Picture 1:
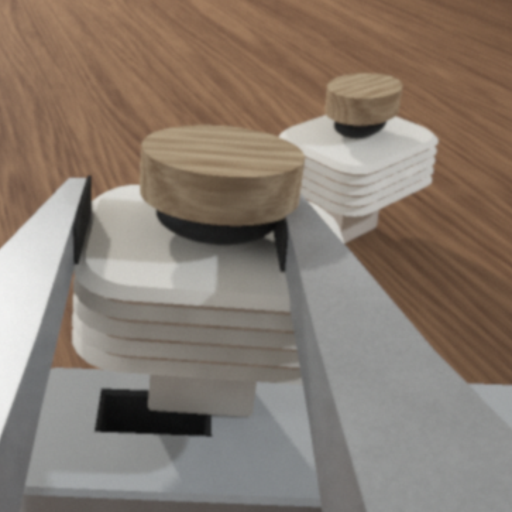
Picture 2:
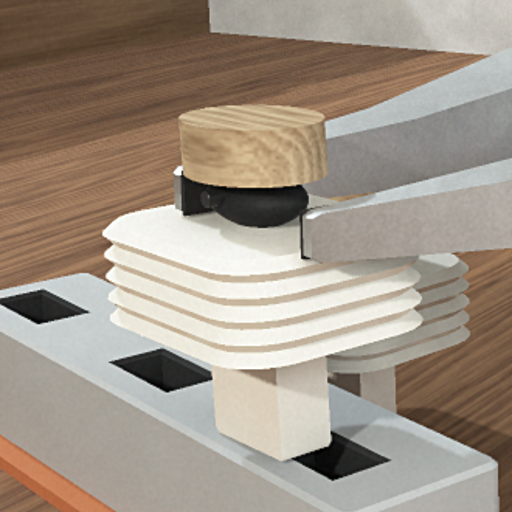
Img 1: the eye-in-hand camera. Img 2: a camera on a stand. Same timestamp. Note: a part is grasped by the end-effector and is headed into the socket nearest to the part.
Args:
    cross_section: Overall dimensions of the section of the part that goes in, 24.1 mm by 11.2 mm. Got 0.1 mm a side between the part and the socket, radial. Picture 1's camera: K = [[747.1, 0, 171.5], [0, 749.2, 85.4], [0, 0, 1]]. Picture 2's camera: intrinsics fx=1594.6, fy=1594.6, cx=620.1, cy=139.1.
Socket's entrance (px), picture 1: (154, 411)
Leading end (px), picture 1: (199, 396)
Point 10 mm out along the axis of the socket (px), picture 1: (155, 377)
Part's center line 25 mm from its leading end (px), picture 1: (208, 308)
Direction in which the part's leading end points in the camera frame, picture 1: [-0.06, 0.93, 0.35]
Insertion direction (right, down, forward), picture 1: [-0.02, 0.94, 0.35]
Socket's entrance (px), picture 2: (323, 450)
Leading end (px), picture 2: (273, 438)
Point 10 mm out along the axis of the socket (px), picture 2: (321, 402)
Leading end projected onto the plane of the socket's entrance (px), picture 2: (273, 441)
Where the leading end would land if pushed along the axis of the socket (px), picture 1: (199, 398)
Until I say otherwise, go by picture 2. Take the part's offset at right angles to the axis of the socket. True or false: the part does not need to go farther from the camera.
True
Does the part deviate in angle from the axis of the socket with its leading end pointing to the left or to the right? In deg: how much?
1.2 degrees right
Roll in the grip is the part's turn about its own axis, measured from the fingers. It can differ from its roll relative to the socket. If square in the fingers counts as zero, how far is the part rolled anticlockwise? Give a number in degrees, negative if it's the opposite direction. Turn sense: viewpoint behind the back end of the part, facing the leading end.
0.0
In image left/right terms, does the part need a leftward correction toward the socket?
No
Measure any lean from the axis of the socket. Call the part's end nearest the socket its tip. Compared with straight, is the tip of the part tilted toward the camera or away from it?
The tip is tilted 1.9° toward the camera.
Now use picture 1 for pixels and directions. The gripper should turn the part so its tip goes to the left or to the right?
So the tip goes to the right.
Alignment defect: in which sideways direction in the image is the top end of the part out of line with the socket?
Right
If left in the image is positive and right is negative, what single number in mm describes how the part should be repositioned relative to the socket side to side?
+10.5 mm
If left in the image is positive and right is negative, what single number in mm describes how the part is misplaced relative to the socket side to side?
-10.5 mm
